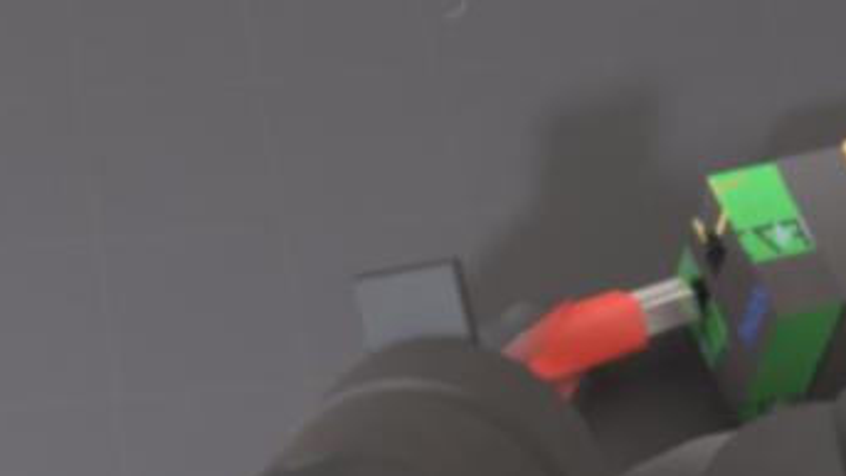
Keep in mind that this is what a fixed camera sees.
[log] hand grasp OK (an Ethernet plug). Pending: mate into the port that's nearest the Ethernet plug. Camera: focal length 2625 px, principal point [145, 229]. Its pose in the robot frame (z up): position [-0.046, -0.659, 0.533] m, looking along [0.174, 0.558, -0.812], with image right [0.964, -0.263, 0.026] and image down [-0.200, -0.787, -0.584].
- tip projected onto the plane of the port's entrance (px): [700, 298]
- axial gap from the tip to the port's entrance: 3.5 mm
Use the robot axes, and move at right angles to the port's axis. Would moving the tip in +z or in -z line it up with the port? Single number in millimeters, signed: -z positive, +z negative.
0.0
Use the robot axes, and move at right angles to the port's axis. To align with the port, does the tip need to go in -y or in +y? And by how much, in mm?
0.0 mm
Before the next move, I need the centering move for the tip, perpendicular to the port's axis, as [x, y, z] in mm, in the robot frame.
[0.0, 0.0, 0.0]
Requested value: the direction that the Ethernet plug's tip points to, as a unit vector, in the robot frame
[0.99, 0.11, 0.00]
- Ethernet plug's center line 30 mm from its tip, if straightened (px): [570, 326]
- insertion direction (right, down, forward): [0.96, -0.20, 0.17]
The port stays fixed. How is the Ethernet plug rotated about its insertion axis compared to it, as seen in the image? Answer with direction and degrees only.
clockwise 43 degrees
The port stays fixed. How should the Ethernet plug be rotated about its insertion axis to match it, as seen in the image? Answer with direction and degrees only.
counterclockwise 43 degrees
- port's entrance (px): [700, 298]
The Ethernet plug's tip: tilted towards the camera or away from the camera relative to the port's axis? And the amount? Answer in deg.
away, 3°
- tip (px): [687, 301]
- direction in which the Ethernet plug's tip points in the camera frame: [0.93, -0.28, 0.23]
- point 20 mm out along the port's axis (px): [623, 315]
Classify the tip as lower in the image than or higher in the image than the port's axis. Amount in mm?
0.0 mm
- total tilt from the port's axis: 6°
